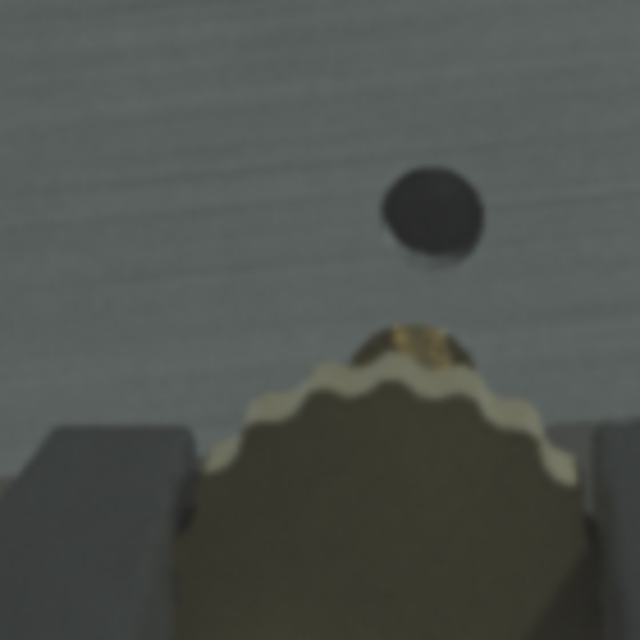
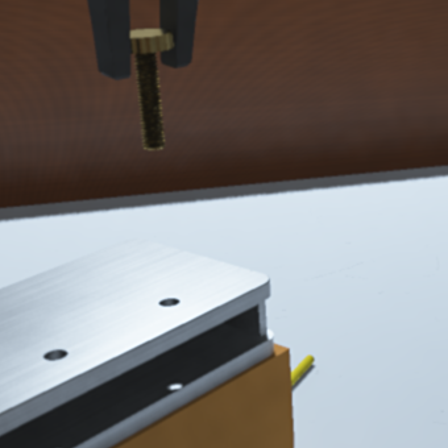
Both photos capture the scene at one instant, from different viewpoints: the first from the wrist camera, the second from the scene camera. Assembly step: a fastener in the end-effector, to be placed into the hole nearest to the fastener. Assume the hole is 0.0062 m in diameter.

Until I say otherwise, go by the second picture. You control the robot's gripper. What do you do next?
It's lined up and straight, so push it straight in.
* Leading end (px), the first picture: (411, 388)
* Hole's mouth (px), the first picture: (432, 218)
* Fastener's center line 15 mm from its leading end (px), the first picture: (400, 479)
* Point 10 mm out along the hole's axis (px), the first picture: (428, 248)
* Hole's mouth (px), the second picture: (169, 302)
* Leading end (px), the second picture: (154, 147)
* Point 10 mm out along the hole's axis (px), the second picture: (166, 268)
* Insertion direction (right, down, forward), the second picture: [0.05, 0.94, 0.33]
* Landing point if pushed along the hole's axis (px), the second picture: (169, 302)
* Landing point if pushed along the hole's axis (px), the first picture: (430, 218)
